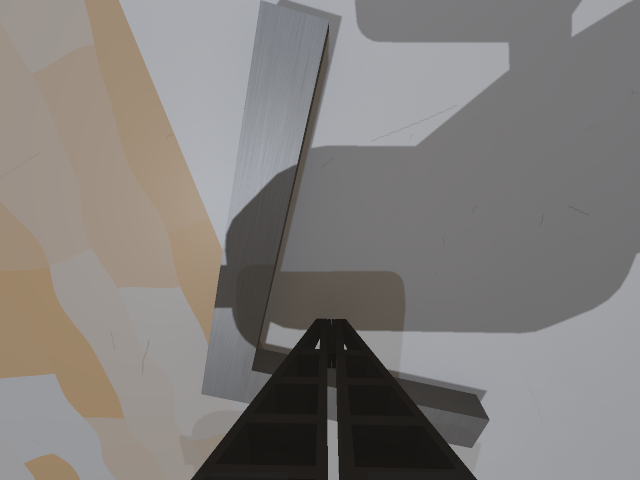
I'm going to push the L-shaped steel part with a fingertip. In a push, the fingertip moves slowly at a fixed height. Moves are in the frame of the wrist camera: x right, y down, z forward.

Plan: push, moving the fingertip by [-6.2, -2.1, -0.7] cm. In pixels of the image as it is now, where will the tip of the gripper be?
[159, 274]

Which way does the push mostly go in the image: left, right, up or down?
left

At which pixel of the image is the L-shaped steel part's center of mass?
[307, 317]

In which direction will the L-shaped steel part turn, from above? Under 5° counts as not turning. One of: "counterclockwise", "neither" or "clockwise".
neither
